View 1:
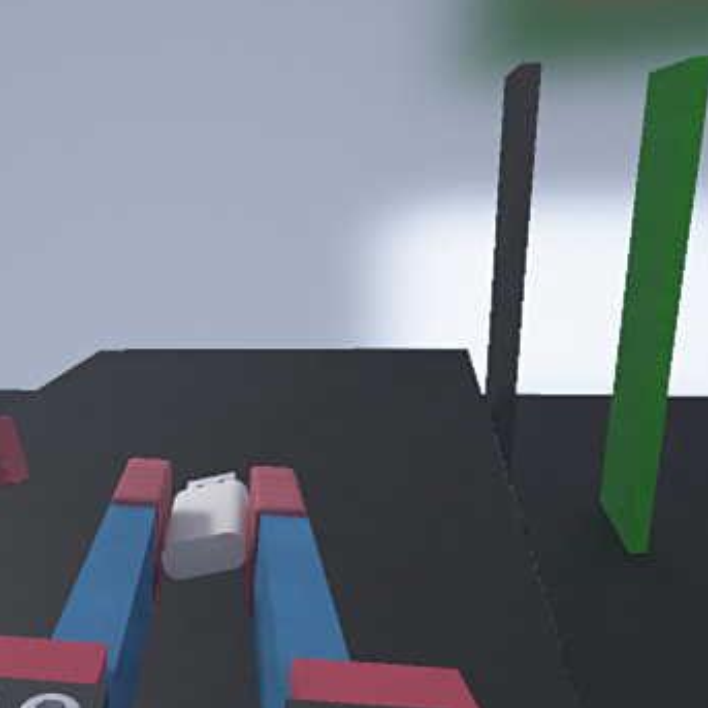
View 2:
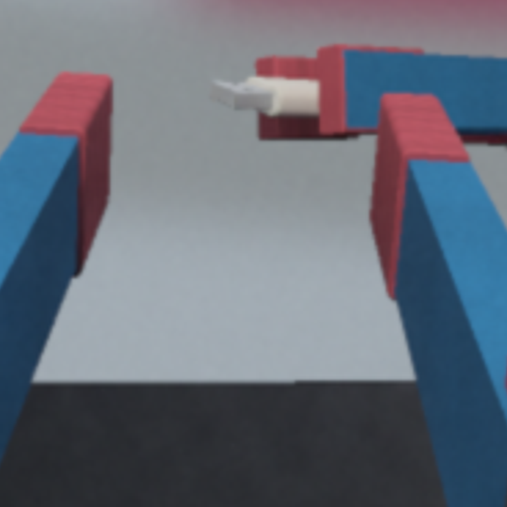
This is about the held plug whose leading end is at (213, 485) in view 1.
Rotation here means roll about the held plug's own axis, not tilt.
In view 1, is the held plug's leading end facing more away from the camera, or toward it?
Away
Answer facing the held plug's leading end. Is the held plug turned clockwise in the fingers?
Yes
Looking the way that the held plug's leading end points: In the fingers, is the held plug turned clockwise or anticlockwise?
Anticlockwise
